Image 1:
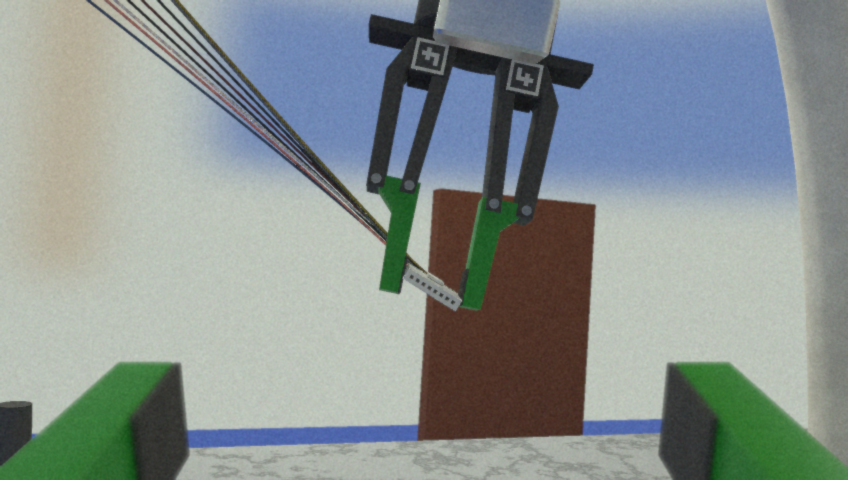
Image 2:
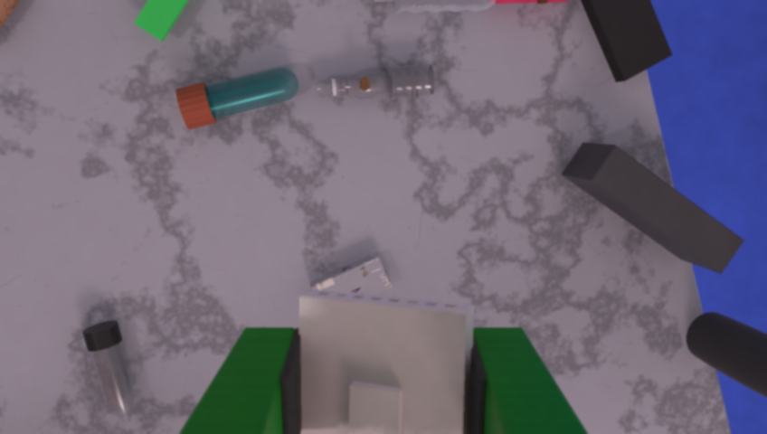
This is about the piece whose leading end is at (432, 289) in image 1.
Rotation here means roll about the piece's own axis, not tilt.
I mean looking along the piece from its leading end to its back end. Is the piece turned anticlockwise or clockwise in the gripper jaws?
Clockwise

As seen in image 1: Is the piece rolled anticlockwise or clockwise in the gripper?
Clockwise

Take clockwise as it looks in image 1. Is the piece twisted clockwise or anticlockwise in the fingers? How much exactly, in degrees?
Clockwise, 20°

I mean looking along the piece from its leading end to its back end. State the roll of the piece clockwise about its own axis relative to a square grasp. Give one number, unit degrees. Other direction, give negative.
20
